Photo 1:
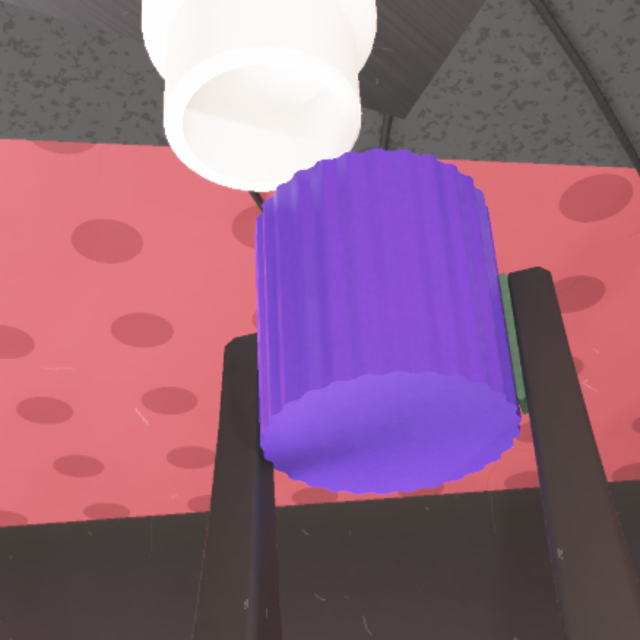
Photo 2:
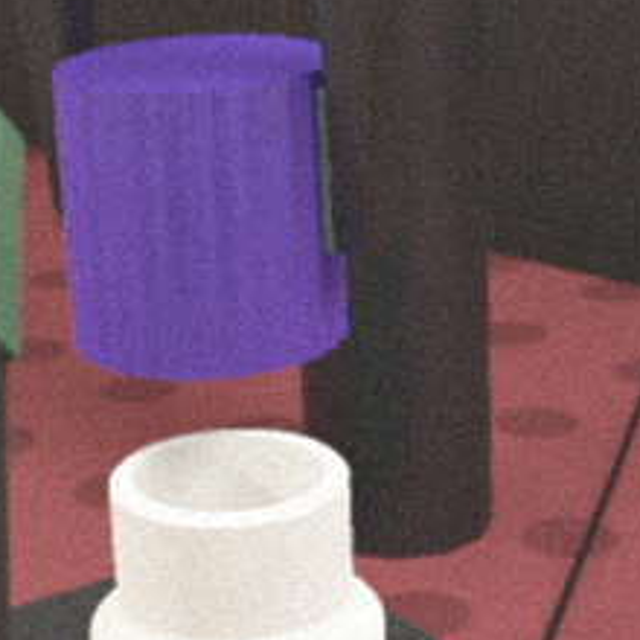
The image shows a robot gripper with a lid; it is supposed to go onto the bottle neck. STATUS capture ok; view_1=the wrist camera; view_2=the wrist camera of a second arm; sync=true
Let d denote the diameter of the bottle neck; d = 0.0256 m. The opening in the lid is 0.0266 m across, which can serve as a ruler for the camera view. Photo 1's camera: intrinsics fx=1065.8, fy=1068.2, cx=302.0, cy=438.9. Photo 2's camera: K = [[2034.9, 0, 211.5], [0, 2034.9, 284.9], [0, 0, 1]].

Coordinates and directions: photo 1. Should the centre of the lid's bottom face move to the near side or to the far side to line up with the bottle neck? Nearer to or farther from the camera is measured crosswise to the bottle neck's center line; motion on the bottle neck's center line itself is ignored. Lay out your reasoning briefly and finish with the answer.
Photo 1: leading end at (371, 231), bottle neck at (263, 127)
Photo 2: leading end at (210, 332), bottle neck at (228, 472)
Let g be the gap along the axis, d the offset away from photo 1's camera, and s the offset to the right in photo 1
s ≈ 13.3 mm
In photo 1 it looks 13.5 mm out along the axis: 0.72 g + 0.69 d - 0.04 s = 13.5
In photo 2 it looks -1.1 mm across the axis (right is positive): 0.77 d - 0.64 s = -1.1
Solving: g = 10.3 mm, d = 9.6 mm
Answer: near side

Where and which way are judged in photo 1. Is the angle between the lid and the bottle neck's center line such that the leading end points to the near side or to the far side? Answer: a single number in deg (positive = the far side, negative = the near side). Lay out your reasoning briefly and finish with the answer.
If it were straight, the lid would be seen about 52° from end-on
It's seen about 52° from end-on
Its back end leans 52 - 52 = 0°
Answer: 0
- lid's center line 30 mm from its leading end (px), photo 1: (389, 430)
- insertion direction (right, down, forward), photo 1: [-0.04, -0.88, 0.47]
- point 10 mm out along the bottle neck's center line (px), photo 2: (223, 385)
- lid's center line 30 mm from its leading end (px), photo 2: (194, 72)
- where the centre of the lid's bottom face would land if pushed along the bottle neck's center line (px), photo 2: (215, 417)
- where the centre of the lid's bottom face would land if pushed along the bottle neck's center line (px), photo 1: (365, 171)
